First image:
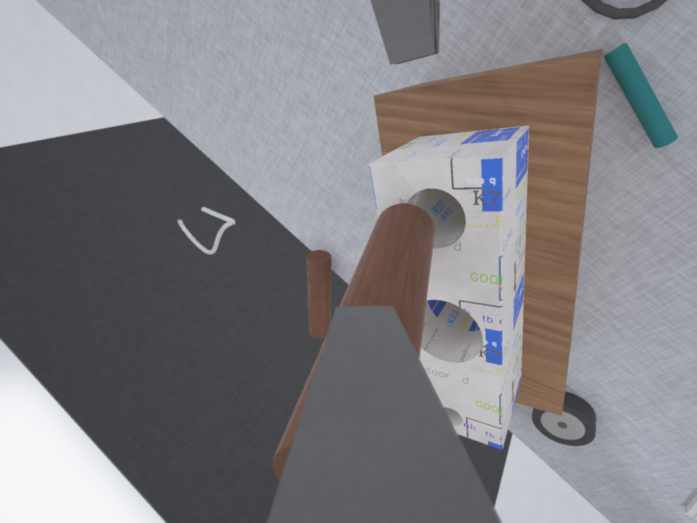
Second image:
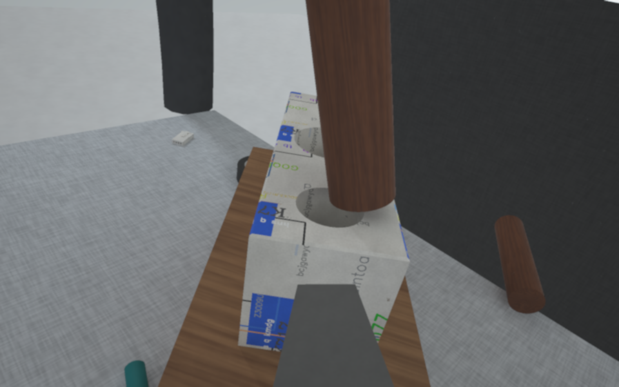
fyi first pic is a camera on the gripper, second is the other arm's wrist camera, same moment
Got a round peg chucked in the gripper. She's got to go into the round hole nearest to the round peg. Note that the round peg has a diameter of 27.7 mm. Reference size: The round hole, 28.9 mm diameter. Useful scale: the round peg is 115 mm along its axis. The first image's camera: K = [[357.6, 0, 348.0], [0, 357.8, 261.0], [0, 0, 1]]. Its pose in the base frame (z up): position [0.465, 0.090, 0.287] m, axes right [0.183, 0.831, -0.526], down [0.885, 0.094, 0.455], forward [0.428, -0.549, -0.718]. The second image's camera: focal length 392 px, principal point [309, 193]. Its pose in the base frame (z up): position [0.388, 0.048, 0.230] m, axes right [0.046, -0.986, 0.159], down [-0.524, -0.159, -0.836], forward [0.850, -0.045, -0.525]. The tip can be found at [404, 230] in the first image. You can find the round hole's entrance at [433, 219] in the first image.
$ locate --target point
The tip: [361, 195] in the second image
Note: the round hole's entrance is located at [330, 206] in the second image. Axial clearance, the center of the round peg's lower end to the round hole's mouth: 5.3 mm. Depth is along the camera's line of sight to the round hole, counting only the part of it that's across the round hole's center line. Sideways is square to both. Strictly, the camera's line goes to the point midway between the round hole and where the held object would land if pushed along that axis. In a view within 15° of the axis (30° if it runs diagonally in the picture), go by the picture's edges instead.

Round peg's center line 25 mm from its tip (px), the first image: [397, 258]
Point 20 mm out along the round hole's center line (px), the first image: [416, 237]
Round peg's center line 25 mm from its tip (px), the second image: [357, 138]
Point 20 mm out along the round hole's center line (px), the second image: [339, 164]
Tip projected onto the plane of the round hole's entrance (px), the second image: [359, 205]
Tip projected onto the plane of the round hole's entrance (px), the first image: [409, 226]
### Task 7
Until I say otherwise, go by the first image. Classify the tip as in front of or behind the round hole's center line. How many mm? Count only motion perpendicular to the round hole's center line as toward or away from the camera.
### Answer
11.9 mm behind
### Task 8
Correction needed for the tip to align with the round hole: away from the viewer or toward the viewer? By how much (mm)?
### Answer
11.9 mm toward
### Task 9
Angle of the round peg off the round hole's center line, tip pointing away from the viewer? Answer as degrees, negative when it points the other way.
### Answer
+10
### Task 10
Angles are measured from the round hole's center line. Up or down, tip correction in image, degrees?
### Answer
Down 14°
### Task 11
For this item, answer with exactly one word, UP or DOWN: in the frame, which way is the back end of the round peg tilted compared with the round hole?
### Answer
DOWN
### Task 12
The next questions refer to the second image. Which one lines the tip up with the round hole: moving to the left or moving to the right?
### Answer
Left
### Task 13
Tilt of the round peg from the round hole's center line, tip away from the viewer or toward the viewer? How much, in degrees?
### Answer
1° toward
